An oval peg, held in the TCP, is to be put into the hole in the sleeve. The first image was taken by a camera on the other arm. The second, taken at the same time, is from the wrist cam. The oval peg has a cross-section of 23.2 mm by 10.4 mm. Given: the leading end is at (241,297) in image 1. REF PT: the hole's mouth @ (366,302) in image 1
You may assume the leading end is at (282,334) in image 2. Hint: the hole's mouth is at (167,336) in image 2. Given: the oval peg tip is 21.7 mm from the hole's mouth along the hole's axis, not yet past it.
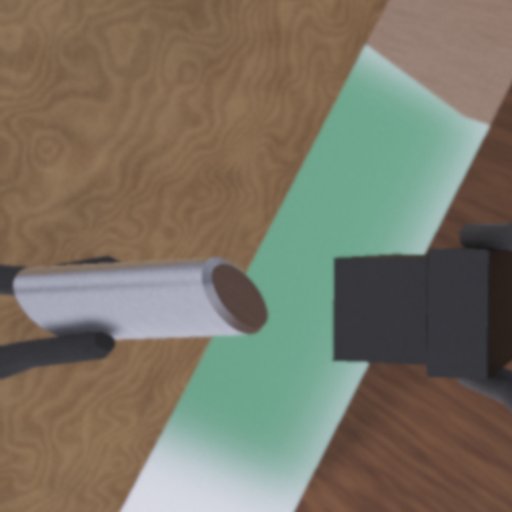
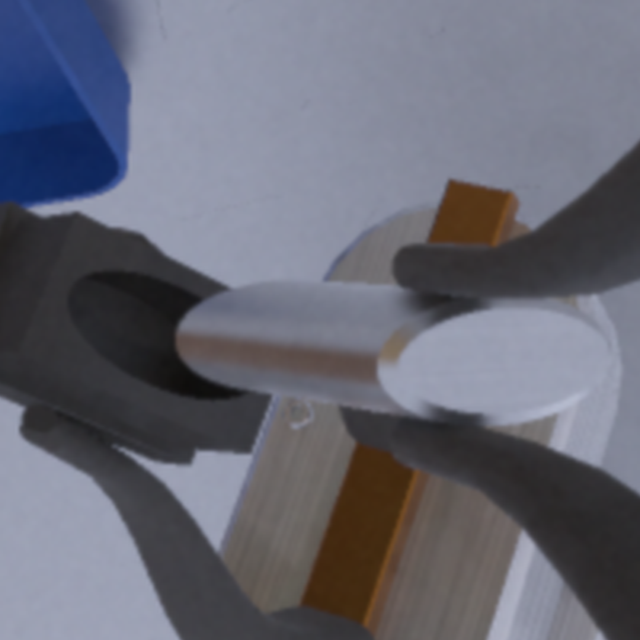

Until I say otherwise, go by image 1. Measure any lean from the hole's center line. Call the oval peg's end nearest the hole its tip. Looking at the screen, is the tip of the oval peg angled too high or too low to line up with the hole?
Too high
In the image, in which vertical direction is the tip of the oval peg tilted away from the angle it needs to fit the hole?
Up
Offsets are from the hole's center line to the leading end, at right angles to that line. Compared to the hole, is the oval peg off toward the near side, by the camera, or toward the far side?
Toward the near side, 1 mm.
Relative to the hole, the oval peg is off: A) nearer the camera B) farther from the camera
A
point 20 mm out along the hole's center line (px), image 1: (253,299)
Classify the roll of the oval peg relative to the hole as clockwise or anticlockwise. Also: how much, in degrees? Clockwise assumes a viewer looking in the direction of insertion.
anticlockwise, 25.1 degrees
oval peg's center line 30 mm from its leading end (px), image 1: (80,304)
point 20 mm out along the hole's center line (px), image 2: (265,335)
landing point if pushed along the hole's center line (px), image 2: (174,336)
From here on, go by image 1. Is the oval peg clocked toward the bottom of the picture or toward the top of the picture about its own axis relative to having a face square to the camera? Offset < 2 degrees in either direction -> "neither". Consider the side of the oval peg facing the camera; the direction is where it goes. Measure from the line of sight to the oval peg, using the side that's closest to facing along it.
up
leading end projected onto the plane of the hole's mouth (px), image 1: (364,300)
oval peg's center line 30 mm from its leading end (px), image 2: (471,356)
